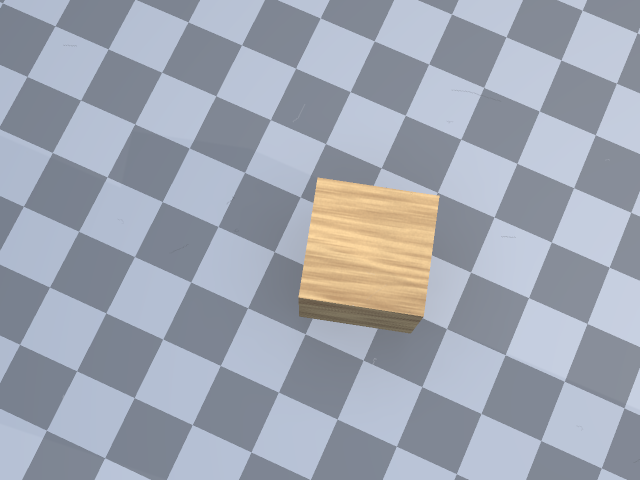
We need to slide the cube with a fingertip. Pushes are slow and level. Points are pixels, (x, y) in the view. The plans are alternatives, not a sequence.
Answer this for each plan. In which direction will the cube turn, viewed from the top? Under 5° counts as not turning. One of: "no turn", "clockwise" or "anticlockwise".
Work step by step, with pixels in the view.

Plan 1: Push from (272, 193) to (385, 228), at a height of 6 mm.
Center of mass: (366, 258)
Looking along the push, its line passes 17 mm left of the center of mass.
Pushing on the left turns it clockwise.
Answer: clockwise

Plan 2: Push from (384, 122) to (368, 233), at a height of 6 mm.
Center of mass: (366, 258)
The line of the push goes through the center of mass.
That leaves almost no lever to turn it.
Answer: no turn
